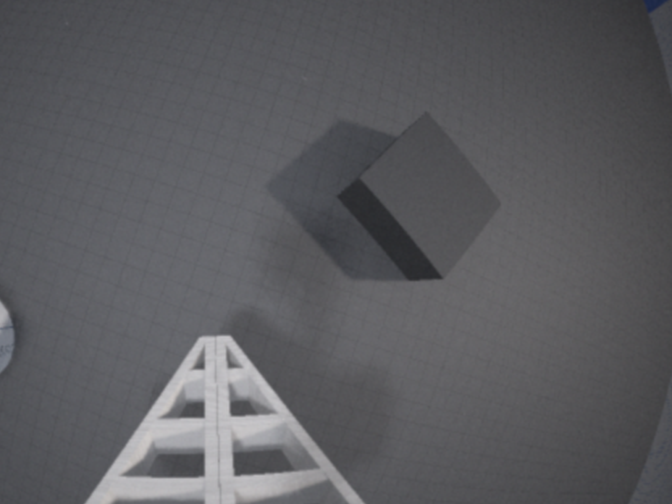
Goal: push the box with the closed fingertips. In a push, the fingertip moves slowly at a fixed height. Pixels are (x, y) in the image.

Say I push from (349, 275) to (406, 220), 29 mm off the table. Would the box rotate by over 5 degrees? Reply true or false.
false
